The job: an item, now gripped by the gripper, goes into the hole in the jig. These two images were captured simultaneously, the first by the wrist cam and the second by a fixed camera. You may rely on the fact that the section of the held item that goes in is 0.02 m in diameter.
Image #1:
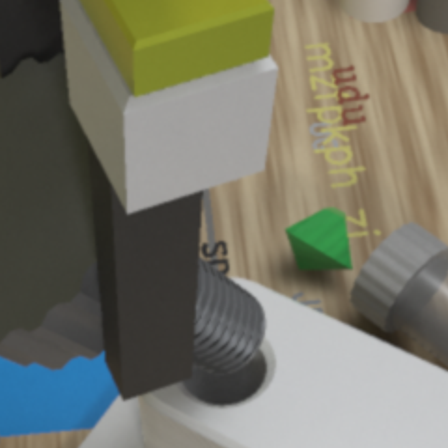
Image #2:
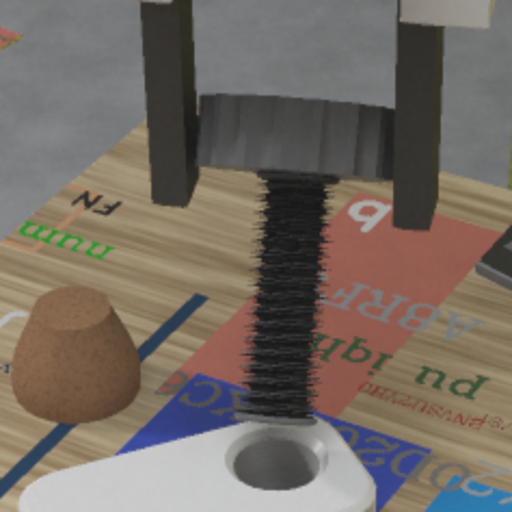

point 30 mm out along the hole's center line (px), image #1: [224, 280]
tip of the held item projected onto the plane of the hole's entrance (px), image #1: [227, 362]
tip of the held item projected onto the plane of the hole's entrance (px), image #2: [275, 461]
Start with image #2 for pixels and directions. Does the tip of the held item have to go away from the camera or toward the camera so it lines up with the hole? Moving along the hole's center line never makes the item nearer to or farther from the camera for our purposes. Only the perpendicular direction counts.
away
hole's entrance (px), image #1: [223, 363]
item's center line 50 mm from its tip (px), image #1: [92, 249]
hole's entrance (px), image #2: [276, 458]
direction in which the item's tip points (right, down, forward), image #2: [-0.08, 0.99, 0.14]
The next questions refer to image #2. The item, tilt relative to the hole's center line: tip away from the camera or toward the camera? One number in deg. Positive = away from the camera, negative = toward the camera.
-33
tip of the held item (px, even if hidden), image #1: [227, 332]
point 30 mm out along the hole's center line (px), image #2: [276, 352]
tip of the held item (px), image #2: [275, 421]
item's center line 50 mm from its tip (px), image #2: [295, 201]
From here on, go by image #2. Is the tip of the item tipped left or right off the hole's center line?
left
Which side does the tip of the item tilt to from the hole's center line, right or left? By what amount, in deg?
left, 5 degrees
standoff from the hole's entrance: 11.5 mm
